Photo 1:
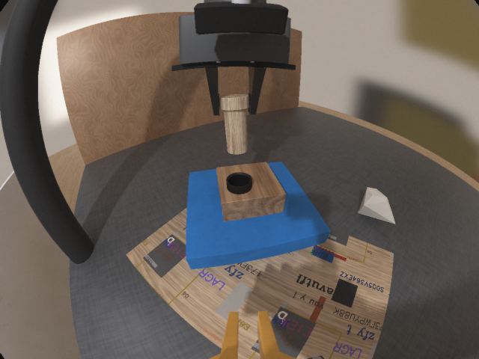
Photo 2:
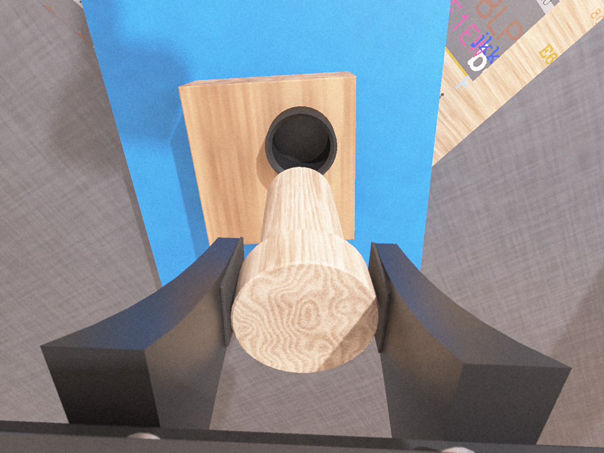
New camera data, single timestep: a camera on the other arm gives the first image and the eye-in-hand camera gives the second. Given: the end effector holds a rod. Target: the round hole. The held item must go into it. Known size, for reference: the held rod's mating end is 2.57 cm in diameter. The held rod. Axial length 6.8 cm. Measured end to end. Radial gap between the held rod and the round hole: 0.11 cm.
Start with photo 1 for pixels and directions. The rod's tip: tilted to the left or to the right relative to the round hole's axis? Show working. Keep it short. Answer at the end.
Tip at (237, 150)
50 mm back along its center line: (234, 110)
If it were straight, that would be at (236, 111)
The difference has a component of 1.4 px to the left
At about 0.88 px/mm, that's 1.4 / 0.88 = 1.6 mm
Its tail end leans asin(1.6 / 50) = 2° that way, so its tip points to the right
So: Right
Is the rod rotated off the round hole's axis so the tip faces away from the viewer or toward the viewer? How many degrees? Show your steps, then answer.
If it were straight, the rod would be seen about 65° from end-on
It's seen about 66° from end-on
Its tail end leans 66 - 65 = 1° away from the viewer, so its tip points toward the viewer
So: 1° toward
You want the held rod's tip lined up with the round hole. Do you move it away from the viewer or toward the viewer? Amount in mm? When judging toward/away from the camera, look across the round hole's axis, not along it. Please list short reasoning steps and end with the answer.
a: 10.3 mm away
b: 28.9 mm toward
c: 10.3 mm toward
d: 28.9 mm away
Photo 1: tip at (237, 150), round hole at (239, 179)
Photo 2: tip at (299, 198), round hole at (301, 147)
Let g be the gap along the axis, d the offset away from photo 1's camera, and s the offset to the right in photo 1
s ≈ -0.7 mm
In photo 1 it looks 36.6 mm out along the axis: 0.82 g + 0.57 d = 36.6
In photo 2 it looks 19.3 mm out along the axis: 0.25 g + 0.96 d - 0.08 s = 19.3
Solving: g = 37.5 mm, d = 10.3 mm
So: c
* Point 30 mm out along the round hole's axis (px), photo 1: (238, 159)
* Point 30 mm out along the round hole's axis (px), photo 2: (300, 167)
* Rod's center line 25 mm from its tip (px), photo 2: (301, 230)
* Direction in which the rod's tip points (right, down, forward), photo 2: [-0.03, -0.48, 0.87]
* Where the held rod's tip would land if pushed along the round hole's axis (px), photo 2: (300, 168)
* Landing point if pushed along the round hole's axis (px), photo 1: (238, 175)
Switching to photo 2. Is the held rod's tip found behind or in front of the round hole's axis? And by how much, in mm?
10.2 mm behind
